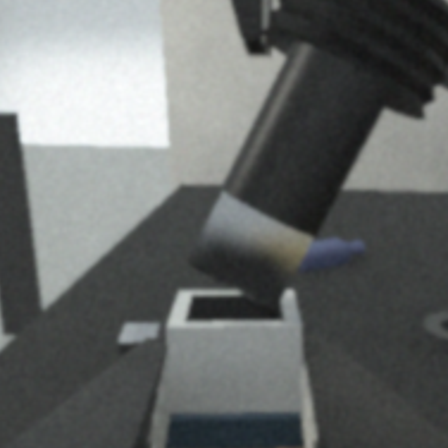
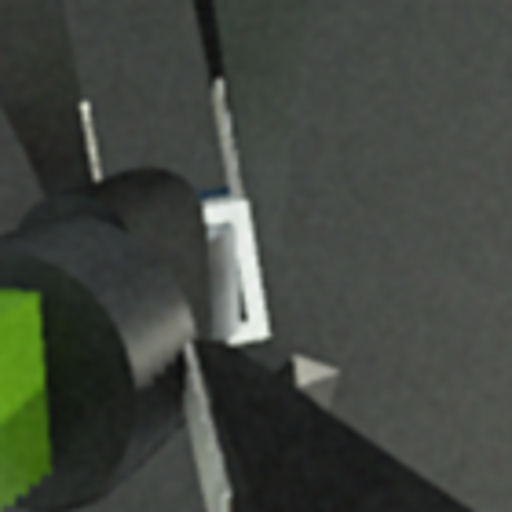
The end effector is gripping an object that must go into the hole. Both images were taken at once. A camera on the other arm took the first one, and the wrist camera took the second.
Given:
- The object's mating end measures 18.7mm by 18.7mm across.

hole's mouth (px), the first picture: [235, 307]
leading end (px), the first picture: [236, 280]
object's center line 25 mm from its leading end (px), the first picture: [294, 167]
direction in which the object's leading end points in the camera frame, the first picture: [-0.45, 0.88, 0.14]
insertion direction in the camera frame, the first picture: [0.01, 0.98, 0.20]
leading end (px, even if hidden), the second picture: [189, 274]
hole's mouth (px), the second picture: [189, 281]
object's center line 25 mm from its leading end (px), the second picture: [132, 310]
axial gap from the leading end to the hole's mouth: 6.1 mm
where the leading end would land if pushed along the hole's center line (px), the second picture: [185, 270]
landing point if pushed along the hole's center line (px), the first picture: [236, 310]

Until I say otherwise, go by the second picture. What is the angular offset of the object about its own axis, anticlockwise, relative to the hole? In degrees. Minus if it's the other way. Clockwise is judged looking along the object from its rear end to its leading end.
-8

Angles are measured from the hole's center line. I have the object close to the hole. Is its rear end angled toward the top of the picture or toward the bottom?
Bottom

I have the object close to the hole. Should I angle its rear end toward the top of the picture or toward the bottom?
Top

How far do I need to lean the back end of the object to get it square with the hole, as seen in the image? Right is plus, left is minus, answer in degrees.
27°

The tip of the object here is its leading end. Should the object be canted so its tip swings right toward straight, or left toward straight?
Left

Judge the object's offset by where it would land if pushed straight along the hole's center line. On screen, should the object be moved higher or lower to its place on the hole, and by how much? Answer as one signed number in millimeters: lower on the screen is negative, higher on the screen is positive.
-1.9 mm

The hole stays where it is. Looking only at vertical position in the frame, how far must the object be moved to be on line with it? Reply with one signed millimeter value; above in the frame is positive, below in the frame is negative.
-1.9 mm
